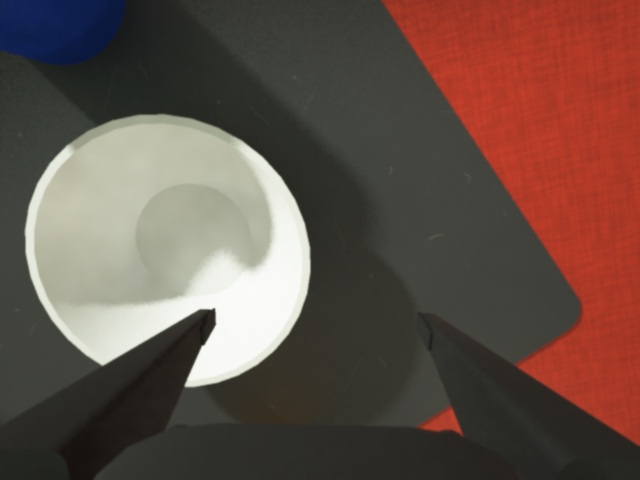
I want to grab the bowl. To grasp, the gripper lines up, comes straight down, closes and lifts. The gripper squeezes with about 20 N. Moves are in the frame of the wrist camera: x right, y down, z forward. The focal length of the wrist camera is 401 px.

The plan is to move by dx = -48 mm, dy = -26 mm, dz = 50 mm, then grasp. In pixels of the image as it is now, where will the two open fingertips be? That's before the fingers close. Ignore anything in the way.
[141, 239] and [288, 242]

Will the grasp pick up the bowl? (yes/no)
no
